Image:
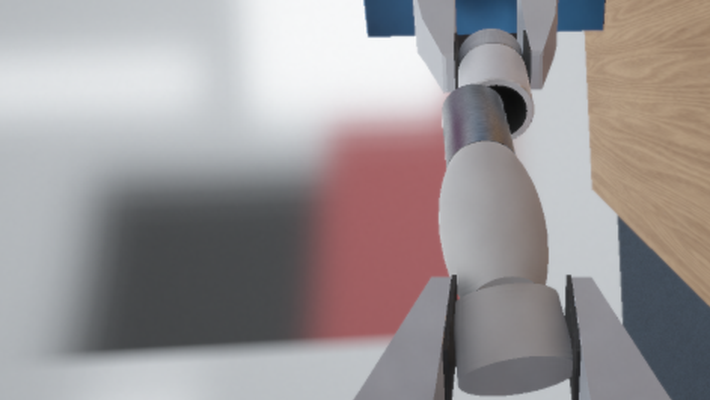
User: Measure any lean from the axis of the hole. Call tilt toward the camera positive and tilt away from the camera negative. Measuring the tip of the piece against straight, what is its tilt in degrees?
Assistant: +4.7°

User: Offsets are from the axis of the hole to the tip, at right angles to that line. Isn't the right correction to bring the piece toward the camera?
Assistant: No

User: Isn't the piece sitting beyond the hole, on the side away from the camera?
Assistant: No

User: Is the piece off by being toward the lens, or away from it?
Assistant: Toward the lens, 2.3 mm.

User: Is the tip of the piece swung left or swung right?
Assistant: It's swung left.

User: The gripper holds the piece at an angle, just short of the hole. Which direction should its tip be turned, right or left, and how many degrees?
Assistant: Right, 4.3 degrees

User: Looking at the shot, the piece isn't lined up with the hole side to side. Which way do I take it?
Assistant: Right

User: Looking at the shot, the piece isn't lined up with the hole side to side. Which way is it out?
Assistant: Left

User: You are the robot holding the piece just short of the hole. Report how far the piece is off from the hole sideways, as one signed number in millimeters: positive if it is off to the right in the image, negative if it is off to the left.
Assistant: -6.2 mm
